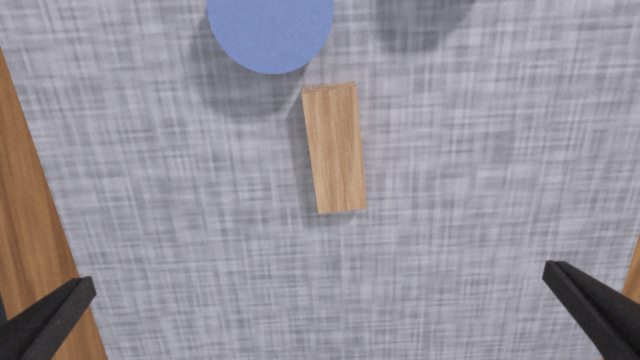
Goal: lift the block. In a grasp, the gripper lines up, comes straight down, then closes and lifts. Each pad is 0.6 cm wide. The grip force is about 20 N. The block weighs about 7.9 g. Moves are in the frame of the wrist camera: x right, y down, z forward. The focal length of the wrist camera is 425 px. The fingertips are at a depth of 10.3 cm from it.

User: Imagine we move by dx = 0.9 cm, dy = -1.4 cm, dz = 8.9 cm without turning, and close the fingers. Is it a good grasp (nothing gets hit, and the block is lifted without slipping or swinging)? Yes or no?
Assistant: Yes

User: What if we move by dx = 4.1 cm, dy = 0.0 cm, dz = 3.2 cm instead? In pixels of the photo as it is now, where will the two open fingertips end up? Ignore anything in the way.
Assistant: [276, 260] and [616, 249]
